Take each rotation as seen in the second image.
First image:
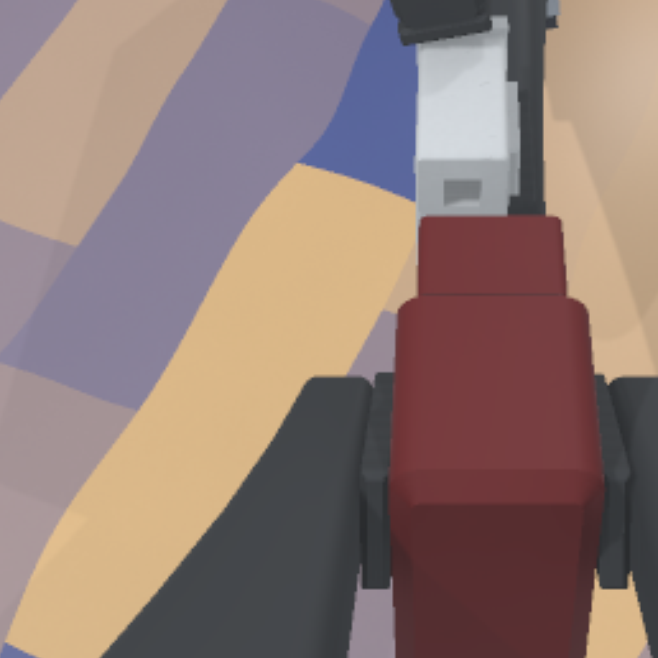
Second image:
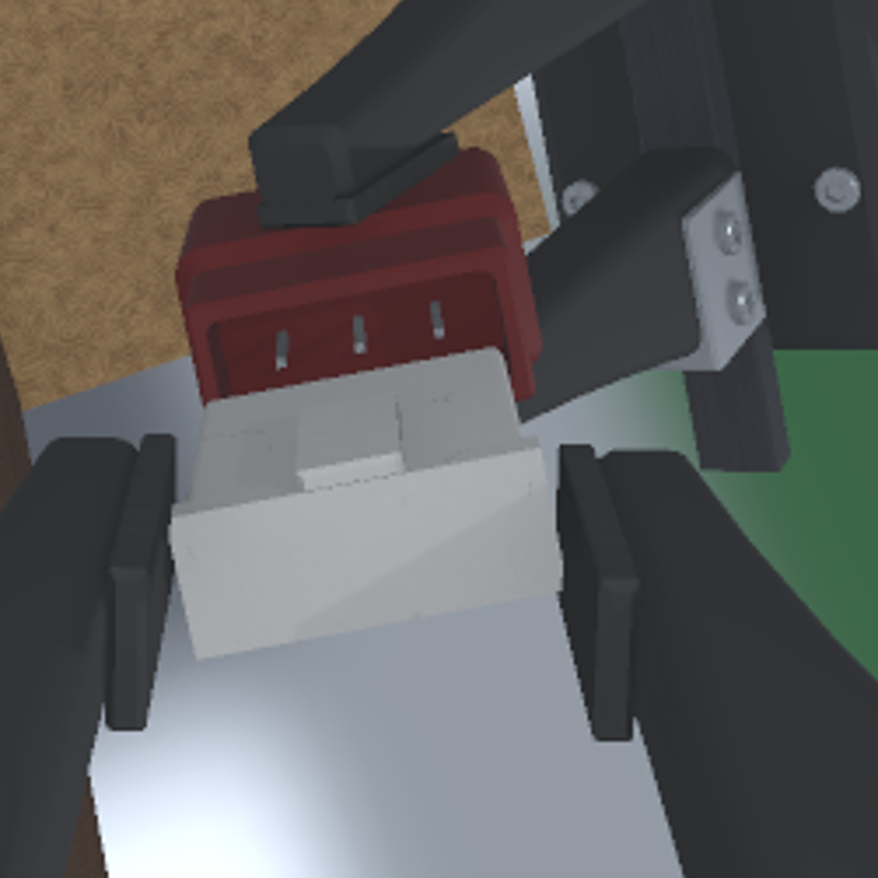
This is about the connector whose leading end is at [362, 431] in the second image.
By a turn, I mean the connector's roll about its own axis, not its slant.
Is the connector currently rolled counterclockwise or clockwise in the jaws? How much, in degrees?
13° counterclockwise
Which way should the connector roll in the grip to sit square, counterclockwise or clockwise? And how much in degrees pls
13° clockwise
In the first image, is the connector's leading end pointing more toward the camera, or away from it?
Toward
